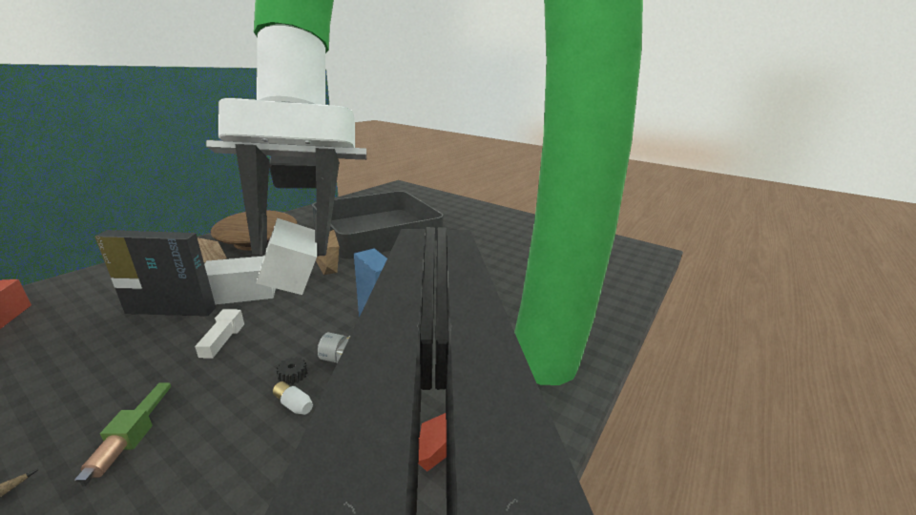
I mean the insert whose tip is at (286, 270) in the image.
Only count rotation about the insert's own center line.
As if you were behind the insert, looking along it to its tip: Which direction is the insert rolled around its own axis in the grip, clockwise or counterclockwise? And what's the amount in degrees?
22 degrees counterclockwise
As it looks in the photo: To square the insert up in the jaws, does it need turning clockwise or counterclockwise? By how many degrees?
22 degrees counterclockwise
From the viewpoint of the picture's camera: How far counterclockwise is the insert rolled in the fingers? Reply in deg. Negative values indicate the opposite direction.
-22
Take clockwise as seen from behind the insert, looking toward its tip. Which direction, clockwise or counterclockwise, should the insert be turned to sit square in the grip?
Clockwise
